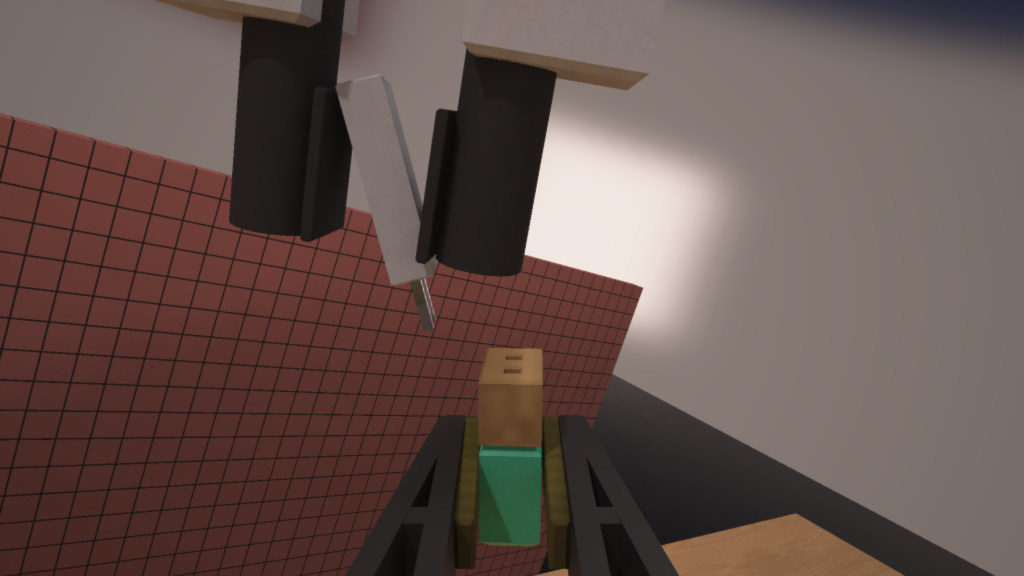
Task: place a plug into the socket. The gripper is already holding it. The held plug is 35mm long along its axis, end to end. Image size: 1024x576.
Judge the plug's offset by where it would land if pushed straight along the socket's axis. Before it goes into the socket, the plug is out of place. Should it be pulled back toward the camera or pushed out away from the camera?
Pulled back

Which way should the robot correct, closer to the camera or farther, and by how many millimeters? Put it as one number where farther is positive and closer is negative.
-12 mm

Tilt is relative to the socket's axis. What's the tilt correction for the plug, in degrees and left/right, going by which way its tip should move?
13° left

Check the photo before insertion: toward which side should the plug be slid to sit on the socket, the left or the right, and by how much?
The right, 12 mm

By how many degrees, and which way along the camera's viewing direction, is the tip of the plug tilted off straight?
2° toward the camera
